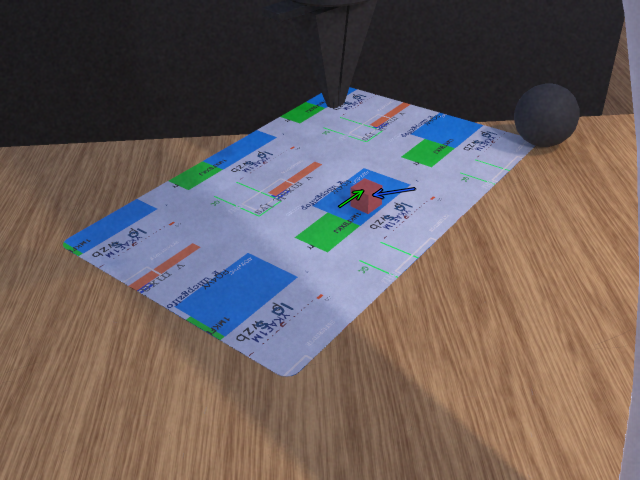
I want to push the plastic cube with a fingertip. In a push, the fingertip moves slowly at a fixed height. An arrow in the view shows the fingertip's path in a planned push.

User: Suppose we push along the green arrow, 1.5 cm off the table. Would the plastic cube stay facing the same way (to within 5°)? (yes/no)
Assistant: no
